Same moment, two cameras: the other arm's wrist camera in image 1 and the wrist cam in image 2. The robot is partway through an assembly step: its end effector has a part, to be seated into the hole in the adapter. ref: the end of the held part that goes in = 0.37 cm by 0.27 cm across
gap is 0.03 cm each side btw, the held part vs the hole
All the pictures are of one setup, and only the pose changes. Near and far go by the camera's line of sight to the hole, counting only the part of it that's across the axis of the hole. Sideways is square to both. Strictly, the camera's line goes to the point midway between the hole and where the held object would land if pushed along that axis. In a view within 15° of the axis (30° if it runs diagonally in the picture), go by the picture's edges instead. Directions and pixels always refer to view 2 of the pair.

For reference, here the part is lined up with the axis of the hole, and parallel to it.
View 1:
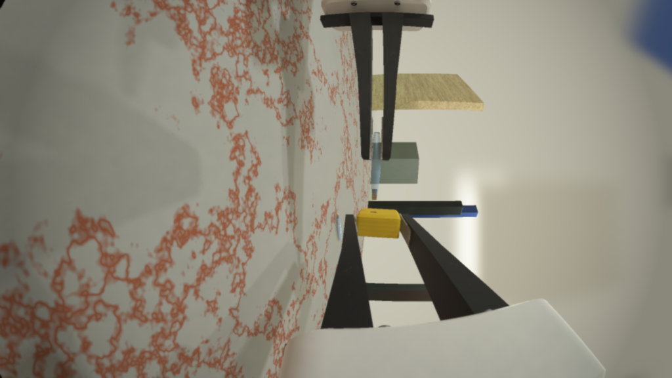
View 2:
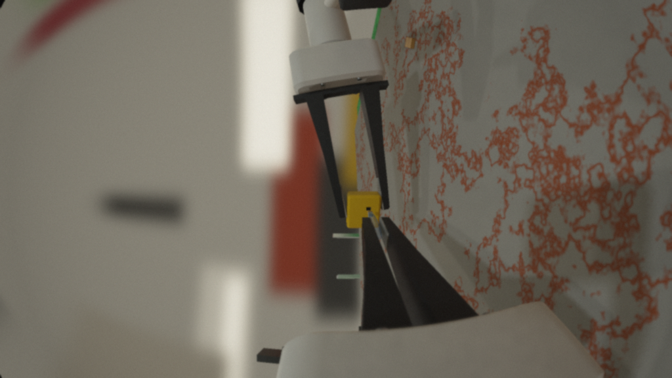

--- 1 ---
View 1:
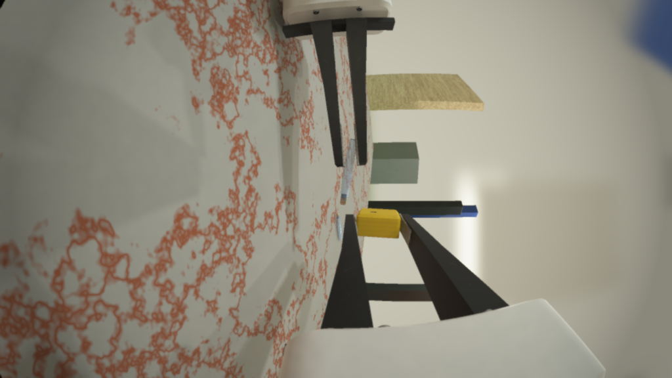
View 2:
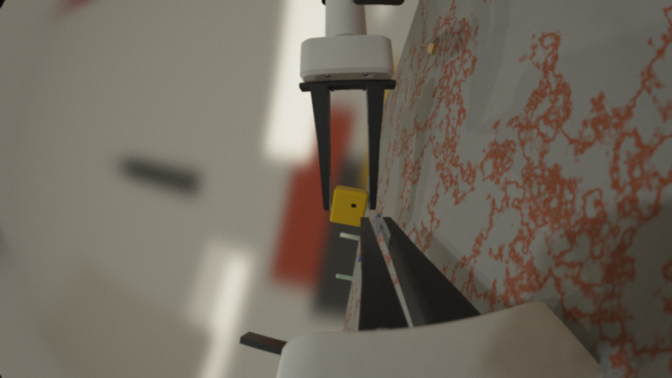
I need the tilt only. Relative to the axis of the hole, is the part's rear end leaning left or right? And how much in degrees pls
left, 7°
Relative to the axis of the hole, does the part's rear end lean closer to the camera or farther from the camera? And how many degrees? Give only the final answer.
closer, 1°
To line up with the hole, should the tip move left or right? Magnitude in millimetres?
left, 23.1 mm
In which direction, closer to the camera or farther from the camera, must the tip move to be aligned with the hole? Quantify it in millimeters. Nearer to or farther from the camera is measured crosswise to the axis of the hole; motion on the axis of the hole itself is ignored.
closer, 5.5 mm
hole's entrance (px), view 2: (353,205)
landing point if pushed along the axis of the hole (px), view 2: (379,211)
